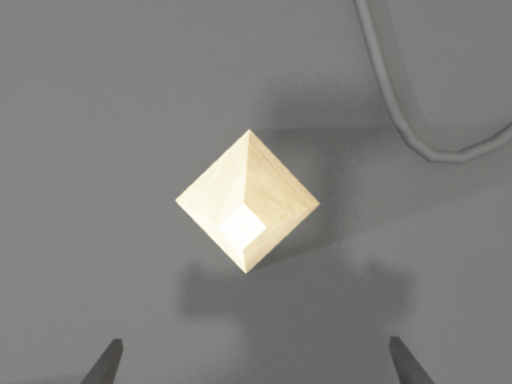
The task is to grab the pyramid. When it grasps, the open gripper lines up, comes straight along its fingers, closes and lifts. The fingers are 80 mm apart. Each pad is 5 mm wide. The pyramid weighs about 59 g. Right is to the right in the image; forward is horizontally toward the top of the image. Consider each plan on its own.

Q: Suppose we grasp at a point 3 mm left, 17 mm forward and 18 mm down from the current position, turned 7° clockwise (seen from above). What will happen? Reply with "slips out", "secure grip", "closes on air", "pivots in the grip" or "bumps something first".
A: closes on air

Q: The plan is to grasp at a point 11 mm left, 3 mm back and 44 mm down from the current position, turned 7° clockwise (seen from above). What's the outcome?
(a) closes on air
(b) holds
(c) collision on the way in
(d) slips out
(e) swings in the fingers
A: a

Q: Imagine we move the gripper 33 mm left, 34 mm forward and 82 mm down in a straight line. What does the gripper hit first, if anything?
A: The pyramid
